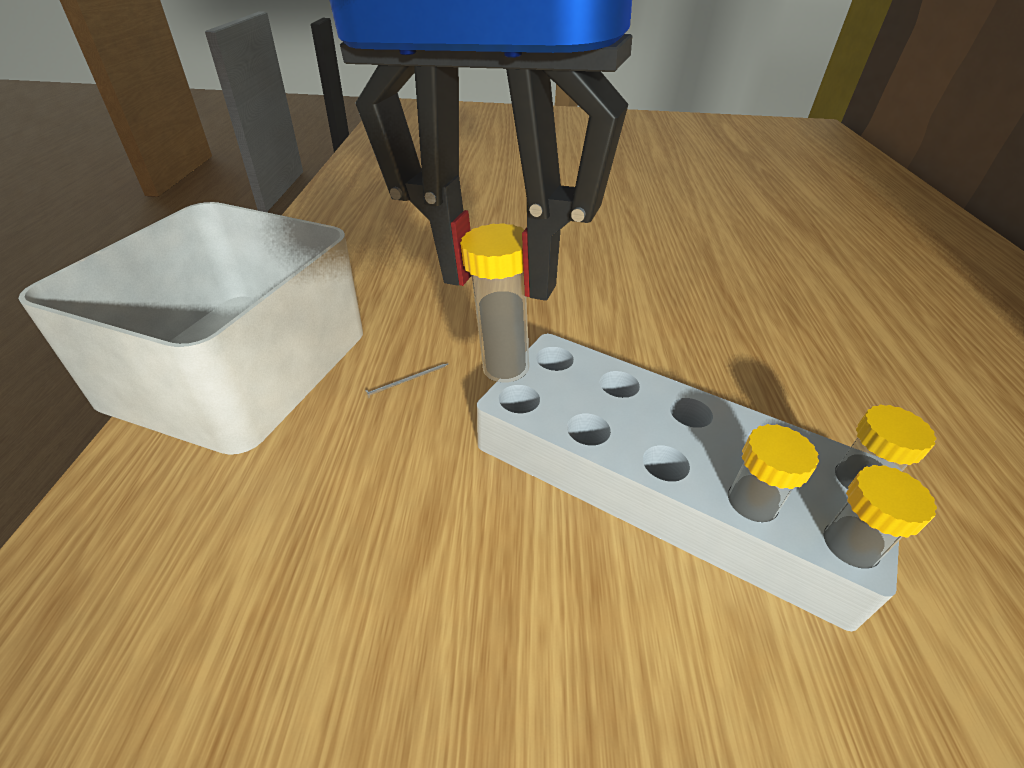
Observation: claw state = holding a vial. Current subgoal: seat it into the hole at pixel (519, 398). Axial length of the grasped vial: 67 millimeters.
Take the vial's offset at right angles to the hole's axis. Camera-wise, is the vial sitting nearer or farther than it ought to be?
nearer
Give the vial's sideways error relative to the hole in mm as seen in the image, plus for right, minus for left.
-7.5 mm
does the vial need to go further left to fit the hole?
no
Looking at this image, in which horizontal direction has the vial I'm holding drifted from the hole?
To the left.
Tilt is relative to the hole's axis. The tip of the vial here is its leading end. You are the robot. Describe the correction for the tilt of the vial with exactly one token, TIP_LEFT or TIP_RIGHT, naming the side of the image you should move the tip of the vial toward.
TIP_LEFT
